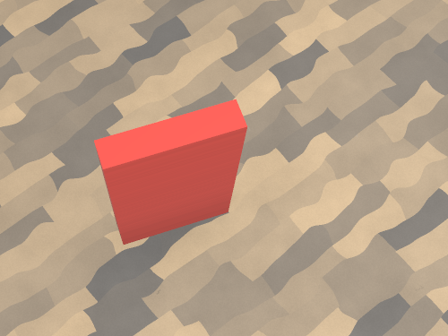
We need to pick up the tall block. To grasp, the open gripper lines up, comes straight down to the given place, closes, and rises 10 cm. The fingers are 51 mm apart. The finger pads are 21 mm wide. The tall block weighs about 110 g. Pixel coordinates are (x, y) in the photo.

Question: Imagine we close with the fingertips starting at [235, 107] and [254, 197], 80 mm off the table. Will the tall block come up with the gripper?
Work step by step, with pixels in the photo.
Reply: Way in: clear.
The fingers overlap it by 32 mm from their tips.
Width at the pads: 16 mm
Once gripped, the pads press on it head-on.
Weight: about 110 g
Center of mass: [171, 182], 32 mm horizontally from the middle of where it's gripped
The pads can hold that.
Answer: Yes
